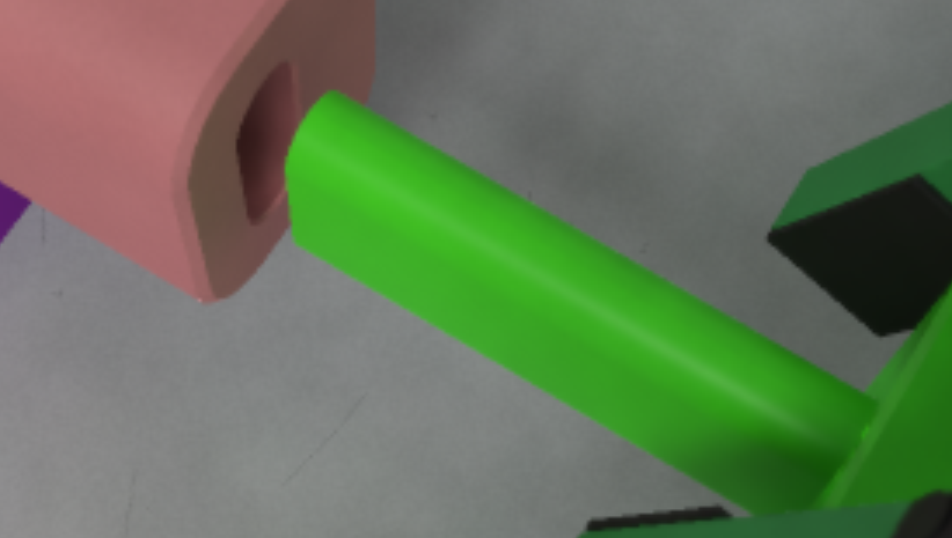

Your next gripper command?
It's lined up and straight, so slide it straight in.
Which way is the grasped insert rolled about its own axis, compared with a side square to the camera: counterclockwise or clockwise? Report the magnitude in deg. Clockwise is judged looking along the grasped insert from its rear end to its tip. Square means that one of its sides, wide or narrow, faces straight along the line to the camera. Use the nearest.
clockwise, 22.7 degrees
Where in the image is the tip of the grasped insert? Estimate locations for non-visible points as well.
(315, 171)
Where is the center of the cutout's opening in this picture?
(272, 146)
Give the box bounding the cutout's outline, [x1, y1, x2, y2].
[239, 64, 301, 221]
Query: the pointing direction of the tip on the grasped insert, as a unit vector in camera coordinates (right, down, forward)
[-0.84, -0.52, 0.14]
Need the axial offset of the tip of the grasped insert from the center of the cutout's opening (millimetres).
5 mm
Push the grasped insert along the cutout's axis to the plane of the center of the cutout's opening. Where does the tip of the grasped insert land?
(272, 146)
